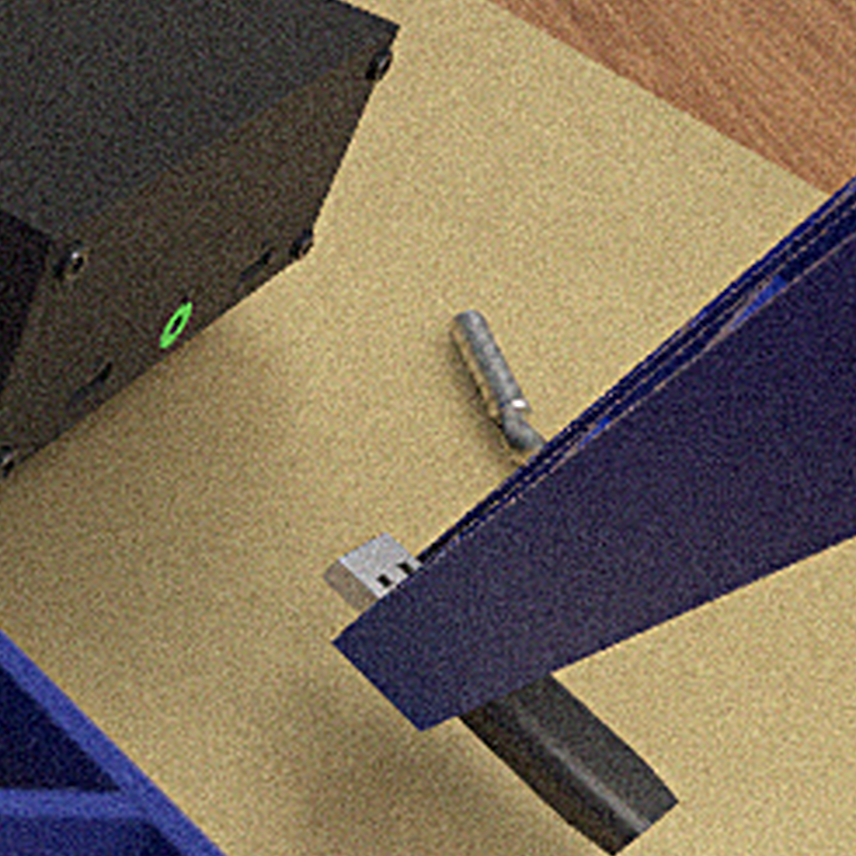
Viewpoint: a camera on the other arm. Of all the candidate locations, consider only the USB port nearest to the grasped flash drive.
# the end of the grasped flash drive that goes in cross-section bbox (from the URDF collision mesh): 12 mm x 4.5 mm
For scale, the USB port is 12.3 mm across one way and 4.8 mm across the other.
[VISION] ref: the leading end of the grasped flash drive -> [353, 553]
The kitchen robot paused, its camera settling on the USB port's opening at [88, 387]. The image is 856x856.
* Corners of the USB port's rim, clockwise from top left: [71, 391], [114, 360], [105, 384], [62, 415]
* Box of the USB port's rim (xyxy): [62, 360, 114, 415]
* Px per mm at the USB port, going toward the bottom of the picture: 6.7
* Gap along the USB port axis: 43.3 mm
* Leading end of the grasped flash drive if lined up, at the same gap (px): [359, 546]
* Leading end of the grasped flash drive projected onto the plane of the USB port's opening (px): [82, 393]
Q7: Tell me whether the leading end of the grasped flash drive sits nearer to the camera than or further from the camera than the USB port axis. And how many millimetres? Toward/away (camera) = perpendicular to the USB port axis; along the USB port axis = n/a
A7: Nearer, 1.2 mm
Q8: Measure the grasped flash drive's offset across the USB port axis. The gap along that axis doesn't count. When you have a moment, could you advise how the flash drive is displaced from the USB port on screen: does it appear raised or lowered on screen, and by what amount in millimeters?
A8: Lowered, 1.3 mm
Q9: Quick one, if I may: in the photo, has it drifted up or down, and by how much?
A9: Down, 1.3 mm
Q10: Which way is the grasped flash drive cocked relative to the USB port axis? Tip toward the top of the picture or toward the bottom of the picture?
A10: Up
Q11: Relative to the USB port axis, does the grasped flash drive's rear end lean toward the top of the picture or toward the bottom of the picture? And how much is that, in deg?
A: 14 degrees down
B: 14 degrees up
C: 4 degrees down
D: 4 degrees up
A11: A
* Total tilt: 14 degrees
